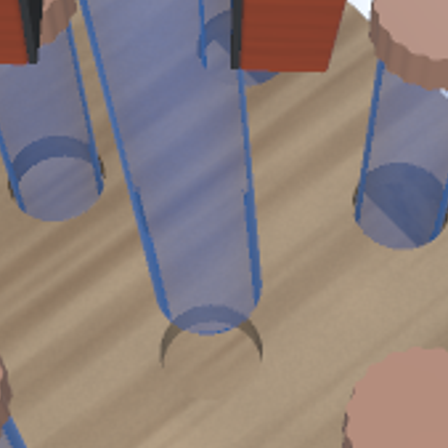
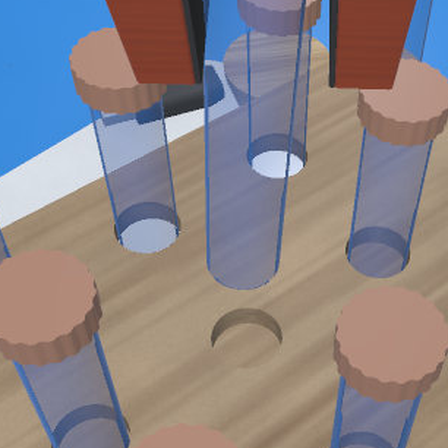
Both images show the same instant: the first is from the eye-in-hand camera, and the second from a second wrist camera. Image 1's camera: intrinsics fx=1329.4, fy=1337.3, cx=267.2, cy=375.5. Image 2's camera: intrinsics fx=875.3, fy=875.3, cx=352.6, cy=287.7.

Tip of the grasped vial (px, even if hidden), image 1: (208, 288)
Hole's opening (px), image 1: (211, 351)
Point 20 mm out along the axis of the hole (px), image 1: (207, 300)
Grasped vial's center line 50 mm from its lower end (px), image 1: (174, 88)
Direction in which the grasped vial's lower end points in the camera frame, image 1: [0.03, 0.38, 0.93]
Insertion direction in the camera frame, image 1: [-0.01, 0.37, 0.93]
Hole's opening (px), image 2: (246, 337)
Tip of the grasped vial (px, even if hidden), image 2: (243, 262)
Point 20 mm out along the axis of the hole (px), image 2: (245, 290)
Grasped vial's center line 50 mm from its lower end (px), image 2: (250, 89)
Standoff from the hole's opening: 27.9 mm
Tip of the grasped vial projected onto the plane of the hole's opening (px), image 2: (245, 331)
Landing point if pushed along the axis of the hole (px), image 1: (213, 361)

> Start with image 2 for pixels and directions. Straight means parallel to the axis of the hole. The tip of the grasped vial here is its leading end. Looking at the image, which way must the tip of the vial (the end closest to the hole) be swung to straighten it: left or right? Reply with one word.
right

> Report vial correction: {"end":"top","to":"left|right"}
{"end":"top","to":"left"}

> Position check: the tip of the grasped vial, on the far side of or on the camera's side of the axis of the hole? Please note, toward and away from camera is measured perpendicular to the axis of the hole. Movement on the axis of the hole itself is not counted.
Far side

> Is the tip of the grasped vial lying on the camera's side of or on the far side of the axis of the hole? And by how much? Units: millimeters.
Far side, 1.8 mm

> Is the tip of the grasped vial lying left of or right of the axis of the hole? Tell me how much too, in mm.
Left, 0.3 mm

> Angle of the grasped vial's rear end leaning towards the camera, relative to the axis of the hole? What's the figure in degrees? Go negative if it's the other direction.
1
